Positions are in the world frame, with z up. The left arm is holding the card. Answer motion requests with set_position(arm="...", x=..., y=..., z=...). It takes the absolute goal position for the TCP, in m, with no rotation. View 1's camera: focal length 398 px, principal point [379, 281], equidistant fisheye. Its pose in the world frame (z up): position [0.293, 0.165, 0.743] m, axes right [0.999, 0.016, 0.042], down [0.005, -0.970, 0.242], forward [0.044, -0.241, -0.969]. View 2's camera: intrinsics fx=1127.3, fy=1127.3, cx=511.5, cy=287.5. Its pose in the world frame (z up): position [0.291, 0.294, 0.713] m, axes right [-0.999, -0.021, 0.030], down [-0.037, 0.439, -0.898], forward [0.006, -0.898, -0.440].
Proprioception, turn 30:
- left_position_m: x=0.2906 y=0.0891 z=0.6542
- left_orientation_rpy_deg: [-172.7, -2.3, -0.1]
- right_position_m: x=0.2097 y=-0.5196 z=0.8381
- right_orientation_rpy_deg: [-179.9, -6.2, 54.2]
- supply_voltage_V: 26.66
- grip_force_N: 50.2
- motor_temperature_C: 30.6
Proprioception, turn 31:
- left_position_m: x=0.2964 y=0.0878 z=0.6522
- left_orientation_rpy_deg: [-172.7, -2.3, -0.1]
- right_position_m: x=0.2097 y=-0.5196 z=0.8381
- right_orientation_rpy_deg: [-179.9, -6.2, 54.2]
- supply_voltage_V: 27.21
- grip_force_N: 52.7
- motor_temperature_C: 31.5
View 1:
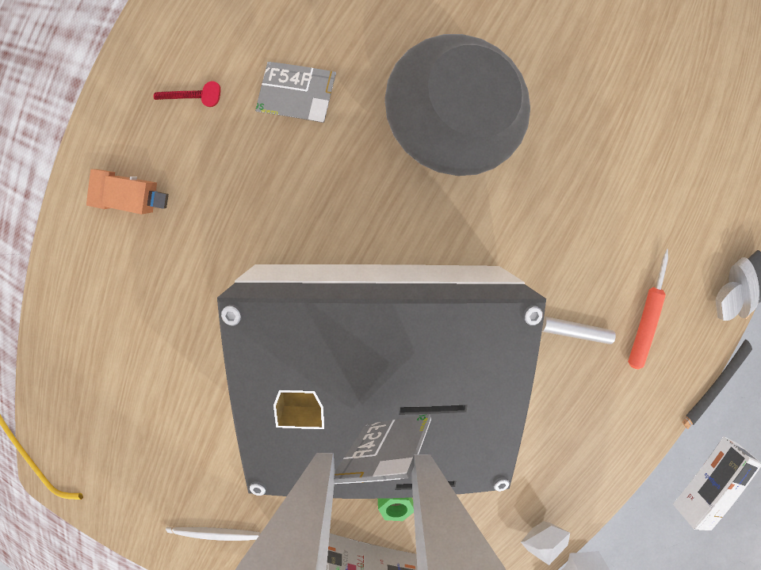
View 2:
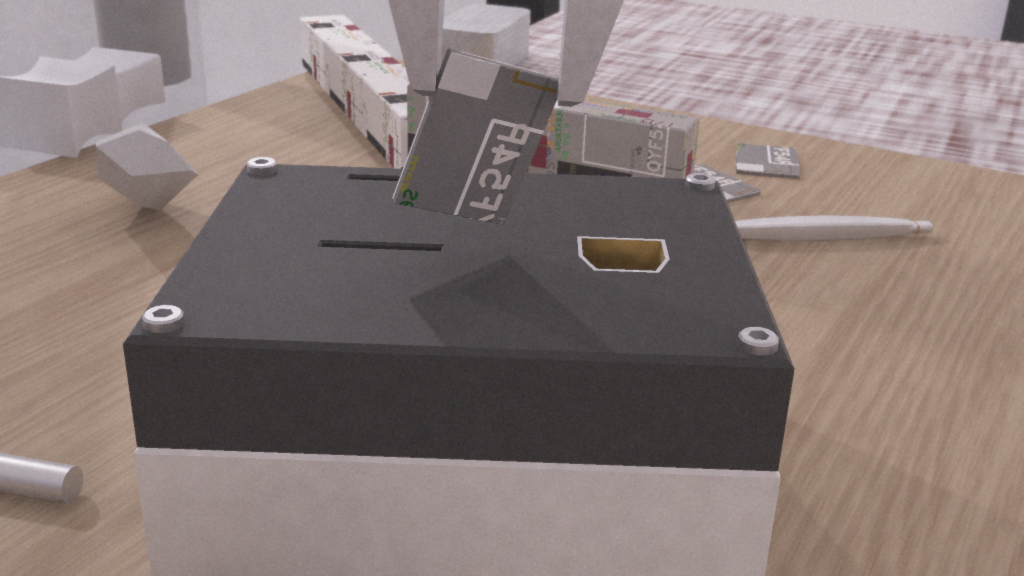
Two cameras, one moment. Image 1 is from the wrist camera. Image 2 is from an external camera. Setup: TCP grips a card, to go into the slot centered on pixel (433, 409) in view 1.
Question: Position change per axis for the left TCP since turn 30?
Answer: x=0.0058 y=-0.0013 z=-0.0020
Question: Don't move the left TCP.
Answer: set_position(arm="left", x=0.2964, y=0.0878, z=0.6522)
